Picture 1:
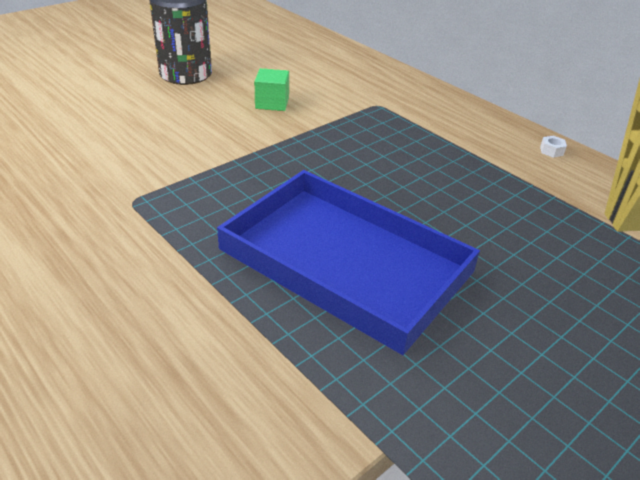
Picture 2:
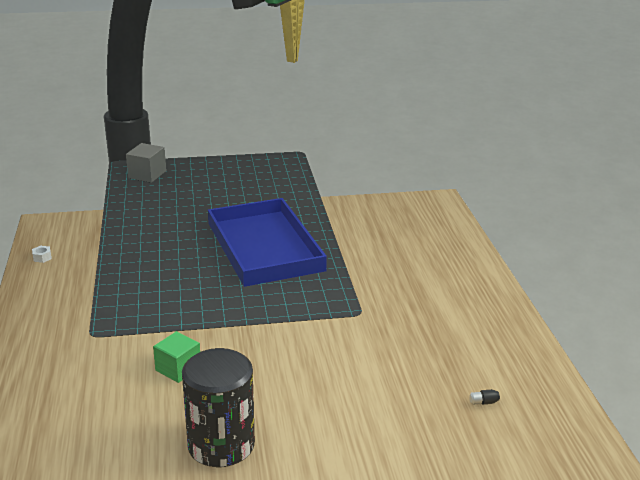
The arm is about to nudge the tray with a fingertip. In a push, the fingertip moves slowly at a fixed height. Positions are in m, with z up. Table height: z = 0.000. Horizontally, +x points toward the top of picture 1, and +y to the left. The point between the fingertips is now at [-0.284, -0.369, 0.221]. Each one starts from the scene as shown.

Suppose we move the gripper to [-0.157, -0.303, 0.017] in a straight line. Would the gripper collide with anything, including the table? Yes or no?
Yes

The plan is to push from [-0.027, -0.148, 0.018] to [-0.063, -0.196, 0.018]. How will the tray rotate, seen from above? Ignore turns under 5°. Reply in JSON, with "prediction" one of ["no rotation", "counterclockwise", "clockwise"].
{"prediction": "counterclockwise"}

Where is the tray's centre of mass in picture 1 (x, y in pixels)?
[345, 254]

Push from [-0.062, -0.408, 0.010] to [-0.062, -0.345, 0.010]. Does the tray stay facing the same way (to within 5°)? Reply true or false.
false

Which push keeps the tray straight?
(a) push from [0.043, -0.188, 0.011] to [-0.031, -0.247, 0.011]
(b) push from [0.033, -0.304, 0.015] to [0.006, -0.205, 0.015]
(a)

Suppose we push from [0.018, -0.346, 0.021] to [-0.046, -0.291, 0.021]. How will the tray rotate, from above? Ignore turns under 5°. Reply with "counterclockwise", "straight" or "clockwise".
straight

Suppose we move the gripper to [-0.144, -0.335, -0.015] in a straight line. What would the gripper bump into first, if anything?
The tray

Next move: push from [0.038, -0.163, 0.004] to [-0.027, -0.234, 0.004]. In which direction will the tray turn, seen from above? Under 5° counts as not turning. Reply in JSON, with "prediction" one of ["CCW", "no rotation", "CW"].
{"prediction": "no rotation"}

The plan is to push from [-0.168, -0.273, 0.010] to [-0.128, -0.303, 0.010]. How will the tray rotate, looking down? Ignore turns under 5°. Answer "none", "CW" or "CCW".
CCW

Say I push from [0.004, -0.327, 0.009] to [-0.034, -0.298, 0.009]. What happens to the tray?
It slides along with almost no turn.

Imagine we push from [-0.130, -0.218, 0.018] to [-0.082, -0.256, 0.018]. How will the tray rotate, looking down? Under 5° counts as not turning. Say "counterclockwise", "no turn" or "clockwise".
no turn

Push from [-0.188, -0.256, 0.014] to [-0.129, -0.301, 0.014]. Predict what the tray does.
It slides, and turns counterclockwise by about 15° (seen from above).
